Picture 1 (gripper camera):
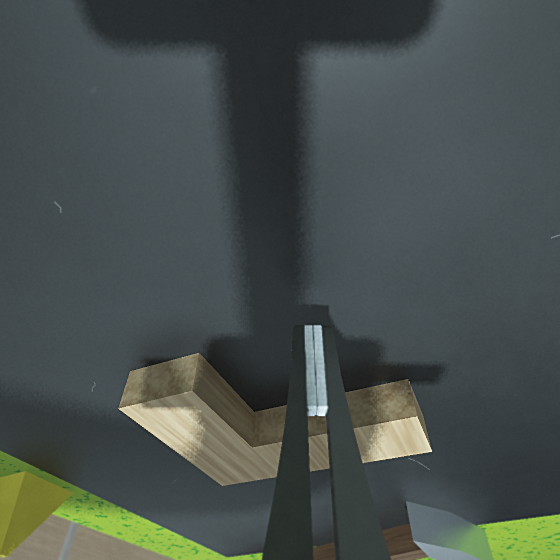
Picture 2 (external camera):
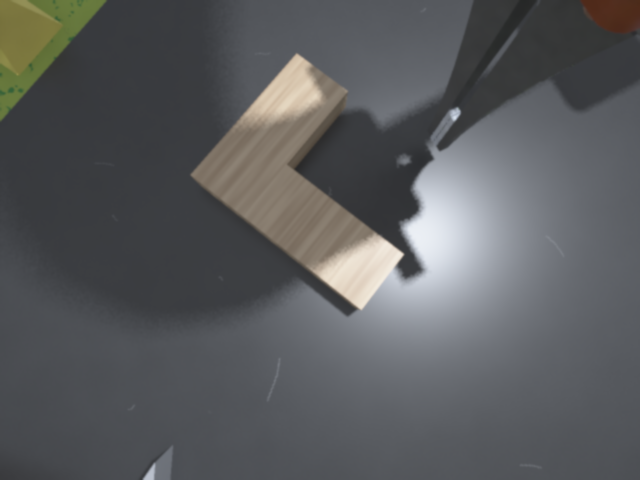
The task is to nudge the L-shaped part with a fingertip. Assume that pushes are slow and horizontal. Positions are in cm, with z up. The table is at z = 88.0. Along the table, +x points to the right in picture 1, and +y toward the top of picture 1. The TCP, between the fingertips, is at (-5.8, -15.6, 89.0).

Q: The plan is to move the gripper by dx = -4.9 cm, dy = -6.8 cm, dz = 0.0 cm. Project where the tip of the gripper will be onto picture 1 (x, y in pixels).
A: (181, 436)

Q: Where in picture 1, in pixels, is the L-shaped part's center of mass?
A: (271, 429)

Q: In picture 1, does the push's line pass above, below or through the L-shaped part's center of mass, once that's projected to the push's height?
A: Above it

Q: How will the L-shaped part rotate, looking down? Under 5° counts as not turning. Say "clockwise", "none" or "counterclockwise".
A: counterclockwise
